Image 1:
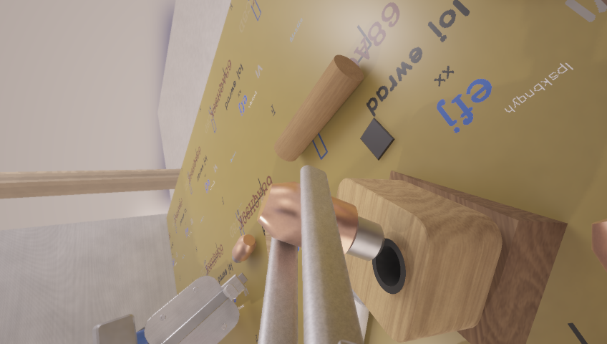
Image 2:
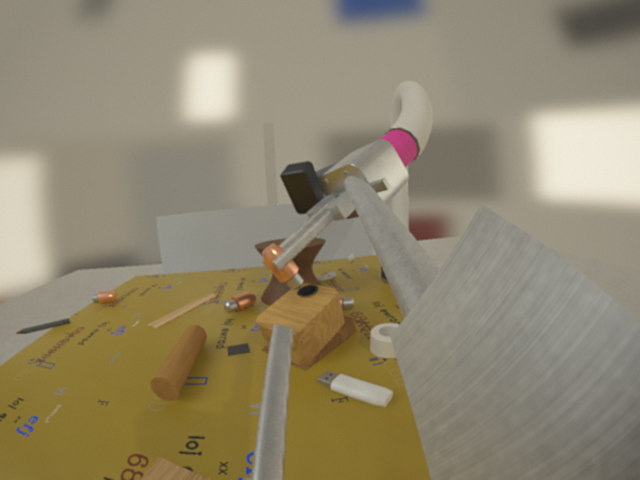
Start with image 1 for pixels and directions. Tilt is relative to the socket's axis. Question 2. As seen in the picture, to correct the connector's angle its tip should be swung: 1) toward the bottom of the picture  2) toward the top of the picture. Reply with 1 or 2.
2
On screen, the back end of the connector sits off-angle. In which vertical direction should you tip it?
Down
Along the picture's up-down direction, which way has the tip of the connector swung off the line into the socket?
Downward
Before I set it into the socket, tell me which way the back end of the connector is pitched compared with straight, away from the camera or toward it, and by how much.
Away from the camera by 2°
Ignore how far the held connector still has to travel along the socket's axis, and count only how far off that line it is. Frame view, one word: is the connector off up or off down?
up
